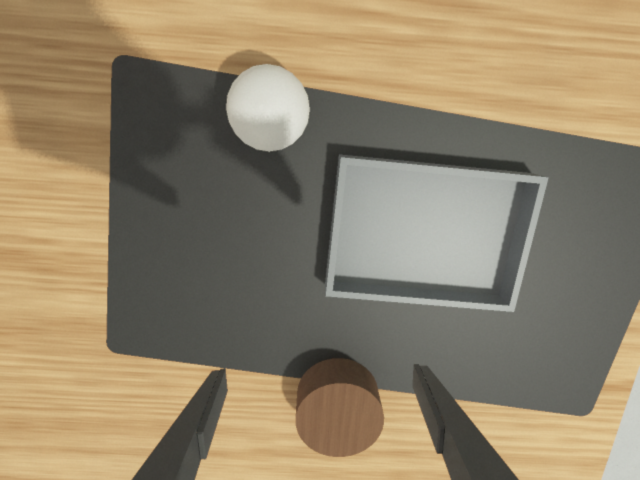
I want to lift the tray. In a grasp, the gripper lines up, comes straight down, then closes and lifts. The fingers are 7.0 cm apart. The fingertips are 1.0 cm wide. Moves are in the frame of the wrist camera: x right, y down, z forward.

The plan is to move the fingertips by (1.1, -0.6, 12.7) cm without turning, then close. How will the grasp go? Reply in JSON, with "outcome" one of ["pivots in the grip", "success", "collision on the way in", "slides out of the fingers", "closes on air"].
{"outcome": "closes on air"}

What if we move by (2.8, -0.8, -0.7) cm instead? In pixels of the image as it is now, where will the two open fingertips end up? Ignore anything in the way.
(299, 364) and (493, 360)

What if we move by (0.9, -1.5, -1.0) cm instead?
(245, 347) and (444, 343)

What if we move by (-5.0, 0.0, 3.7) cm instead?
(137, 352) and (287, 348)

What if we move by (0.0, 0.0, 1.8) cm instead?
(237, 364) and (402, 360)

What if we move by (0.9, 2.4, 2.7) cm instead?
(261, 413) and (419, 409)

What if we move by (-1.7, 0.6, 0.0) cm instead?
(182, 395) and (368, 391)

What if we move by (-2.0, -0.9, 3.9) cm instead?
(202, 331) and (350, 328)
